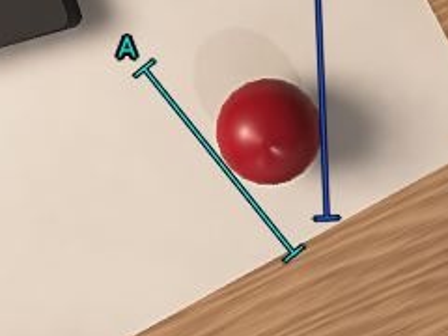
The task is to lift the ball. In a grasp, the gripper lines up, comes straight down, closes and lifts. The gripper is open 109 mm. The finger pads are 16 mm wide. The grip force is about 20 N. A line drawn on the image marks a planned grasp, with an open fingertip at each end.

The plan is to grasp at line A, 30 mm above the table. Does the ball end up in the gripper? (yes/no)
no
